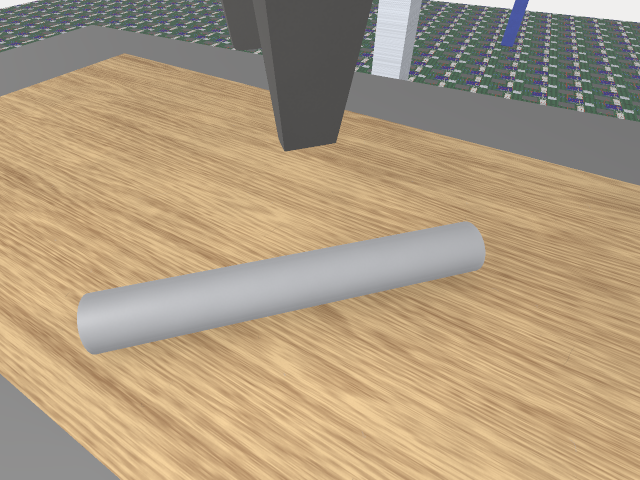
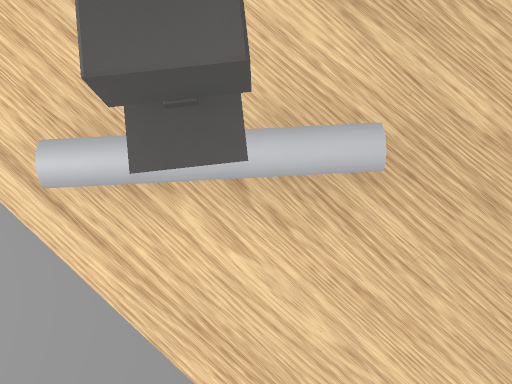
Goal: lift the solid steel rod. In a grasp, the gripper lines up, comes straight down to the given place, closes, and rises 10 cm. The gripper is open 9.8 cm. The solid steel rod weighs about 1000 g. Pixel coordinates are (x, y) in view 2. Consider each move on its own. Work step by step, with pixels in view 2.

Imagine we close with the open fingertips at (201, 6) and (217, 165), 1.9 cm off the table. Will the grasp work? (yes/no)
Way in: a finger hits the solid steel rod at (228, 161).
Answer: no

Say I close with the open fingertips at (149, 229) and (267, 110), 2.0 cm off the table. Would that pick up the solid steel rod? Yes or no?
Way in: clear.
The fingers overlap it by 0.9 cm from their tips.
They meet a corner or a slope.
That's too steep for friction to hold.
Answer: No

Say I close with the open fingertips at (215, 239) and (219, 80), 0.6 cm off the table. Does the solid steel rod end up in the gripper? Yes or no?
Way in: clear.
The fingers overlap it by 2.3 cm from their tips.
Width at the pads: 3.0 cm
Once gripped, the pads press on it head-on.
Weight: about 1000 g
Center of mass: (212, 155), 0.3 cm horizontally from the middle of where it's gripped
The pads can hold that.
Answer: Yes

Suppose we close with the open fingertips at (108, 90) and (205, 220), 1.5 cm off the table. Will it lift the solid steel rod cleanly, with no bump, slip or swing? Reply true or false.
Way in: clear.
The fingers overlap it by 1.4 cm from their tips.
They meet a corner or a slope.
That's too steep for friction to hold.
Answer: false

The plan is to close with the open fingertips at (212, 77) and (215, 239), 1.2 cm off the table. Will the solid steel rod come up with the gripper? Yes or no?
Way in: clear.
The fingers overlap it by 1.7 cm from their tips.
Width at the pads: 2.8 cm
Once gripped, the pads press on it head-on.
Weight: about 1000 g
Center of mass: (212, 155), 0.1 cm horizontally from the middle of where it's gripped
The pads can hold that.
Answer: Yes
